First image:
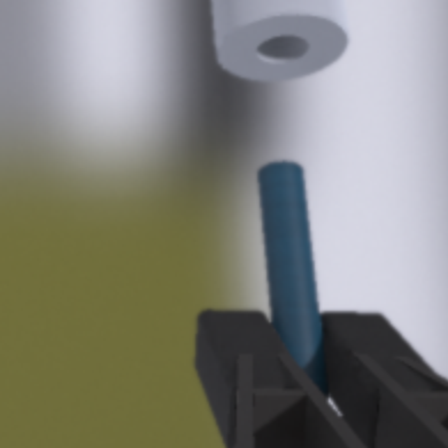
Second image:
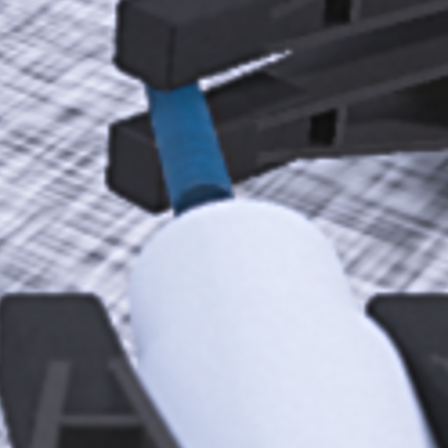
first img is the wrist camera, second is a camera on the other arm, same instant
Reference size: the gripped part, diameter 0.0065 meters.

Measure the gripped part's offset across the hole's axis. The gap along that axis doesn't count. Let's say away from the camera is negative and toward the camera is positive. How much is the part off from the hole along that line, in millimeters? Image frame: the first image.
+0.7 mm
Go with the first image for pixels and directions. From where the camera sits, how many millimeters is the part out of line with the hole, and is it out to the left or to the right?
2.2 mm, to the left
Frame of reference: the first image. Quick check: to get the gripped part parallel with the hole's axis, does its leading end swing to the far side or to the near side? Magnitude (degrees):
0°
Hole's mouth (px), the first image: x=282, y=49
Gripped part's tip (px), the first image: x=280, y=169
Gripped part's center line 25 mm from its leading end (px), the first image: x=297, y=335
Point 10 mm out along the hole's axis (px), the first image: x=288, y=106
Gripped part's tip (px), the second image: x=204, y=208
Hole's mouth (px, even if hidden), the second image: x=234, y=292
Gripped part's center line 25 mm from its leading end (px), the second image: x=177, y=107
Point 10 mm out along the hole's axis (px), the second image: x=219, y=239
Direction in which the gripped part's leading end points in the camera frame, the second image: [-0.08, 0.43, -0.90]
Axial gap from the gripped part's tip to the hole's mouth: 20.5 mm
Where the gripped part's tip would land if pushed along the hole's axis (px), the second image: x=233, y=312
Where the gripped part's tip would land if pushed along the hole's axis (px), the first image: x=267, y=49
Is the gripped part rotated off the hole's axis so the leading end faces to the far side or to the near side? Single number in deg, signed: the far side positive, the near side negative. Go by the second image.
0
